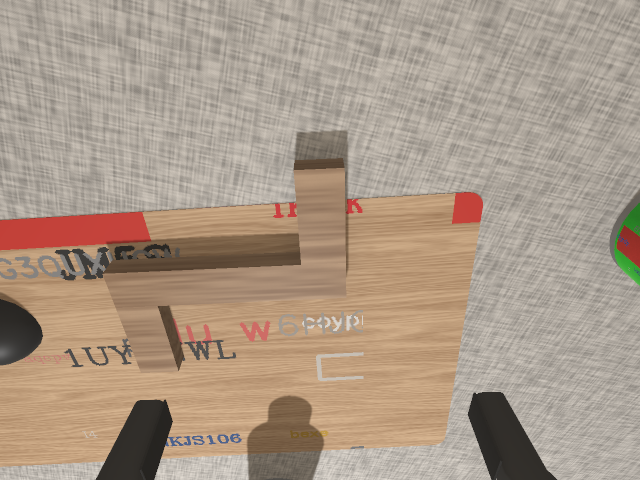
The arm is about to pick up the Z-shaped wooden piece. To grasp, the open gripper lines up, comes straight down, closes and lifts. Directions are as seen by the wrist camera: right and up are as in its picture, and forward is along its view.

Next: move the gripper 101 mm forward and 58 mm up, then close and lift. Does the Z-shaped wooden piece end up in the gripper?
No
